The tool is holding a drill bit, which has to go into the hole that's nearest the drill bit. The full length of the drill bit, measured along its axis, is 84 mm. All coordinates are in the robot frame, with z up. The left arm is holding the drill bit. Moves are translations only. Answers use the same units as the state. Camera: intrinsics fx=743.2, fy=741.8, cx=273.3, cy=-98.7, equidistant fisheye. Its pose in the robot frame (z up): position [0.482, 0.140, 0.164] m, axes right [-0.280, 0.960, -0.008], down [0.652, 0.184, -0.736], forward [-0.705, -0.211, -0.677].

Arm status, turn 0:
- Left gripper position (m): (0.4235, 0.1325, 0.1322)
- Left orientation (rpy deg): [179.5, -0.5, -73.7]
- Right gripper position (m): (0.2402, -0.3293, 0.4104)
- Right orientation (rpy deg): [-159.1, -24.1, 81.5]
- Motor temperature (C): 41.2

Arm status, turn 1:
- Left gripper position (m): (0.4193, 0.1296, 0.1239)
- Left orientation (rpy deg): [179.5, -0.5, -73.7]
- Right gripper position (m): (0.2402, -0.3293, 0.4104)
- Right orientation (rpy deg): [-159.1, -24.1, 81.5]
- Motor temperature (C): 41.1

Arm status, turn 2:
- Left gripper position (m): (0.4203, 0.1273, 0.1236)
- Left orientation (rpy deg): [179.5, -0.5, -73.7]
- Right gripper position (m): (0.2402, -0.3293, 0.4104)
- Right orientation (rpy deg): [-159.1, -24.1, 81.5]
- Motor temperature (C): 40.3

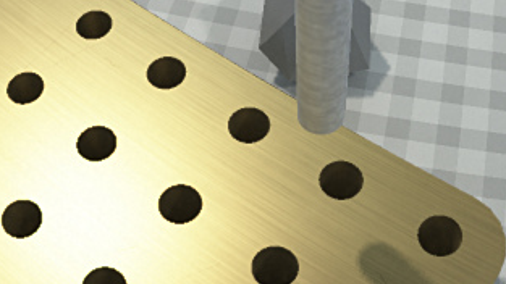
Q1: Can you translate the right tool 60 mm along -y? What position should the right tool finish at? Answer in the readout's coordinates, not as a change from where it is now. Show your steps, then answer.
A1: Now at (0.2402, -0.3293, 0.4104)
Move by (0.0000, -0.0600, 0.0000)
x: 0.2402 + 0.0000 = 0.2402
y: -0.3293 - 0.0600 = -0.3893
z: 0.4104 + 0.0000 = 0.4104
Answer: (0.2402, -0.3893, 0.4104)
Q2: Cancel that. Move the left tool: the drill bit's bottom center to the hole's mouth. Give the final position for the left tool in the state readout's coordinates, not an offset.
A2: (0.4145, 0.1315, 0.0905)
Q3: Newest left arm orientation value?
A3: [179.5, -0.5, -73.7]
